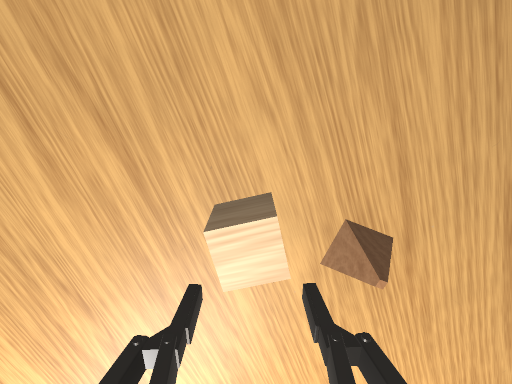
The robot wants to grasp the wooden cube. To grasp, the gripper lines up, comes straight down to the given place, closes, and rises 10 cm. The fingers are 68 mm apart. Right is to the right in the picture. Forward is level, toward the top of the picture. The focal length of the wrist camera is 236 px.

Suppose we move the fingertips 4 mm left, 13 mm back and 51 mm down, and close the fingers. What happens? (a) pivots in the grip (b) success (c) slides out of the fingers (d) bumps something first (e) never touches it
c

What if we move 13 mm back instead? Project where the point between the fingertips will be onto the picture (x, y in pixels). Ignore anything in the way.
[252, 306]

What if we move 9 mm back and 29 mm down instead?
[252, 274]

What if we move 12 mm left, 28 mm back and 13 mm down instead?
[236, 308]

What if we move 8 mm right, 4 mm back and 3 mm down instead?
[263, 292]
